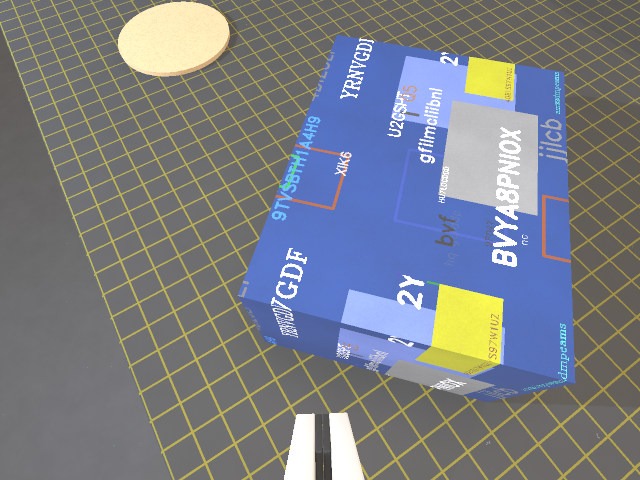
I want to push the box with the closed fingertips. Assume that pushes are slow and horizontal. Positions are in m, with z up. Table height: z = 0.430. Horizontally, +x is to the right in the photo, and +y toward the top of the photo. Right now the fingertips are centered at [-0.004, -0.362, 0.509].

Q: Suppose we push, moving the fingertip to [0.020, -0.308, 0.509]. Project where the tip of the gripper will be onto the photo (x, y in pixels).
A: [379, 285]

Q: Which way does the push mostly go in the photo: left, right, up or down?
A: up

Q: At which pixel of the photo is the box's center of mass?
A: [409, 211]

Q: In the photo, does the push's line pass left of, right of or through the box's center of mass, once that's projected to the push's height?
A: Through it

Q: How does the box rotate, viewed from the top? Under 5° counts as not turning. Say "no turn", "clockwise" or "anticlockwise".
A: no turn

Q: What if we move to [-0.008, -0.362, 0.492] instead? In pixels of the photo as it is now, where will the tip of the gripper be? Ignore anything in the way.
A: [312, 427]

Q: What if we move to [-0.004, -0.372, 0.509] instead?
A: [322, 457]

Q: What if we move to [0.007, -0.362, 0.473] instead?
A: [348, 428]

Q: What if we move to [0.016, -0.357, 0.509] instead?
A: [377, 410]
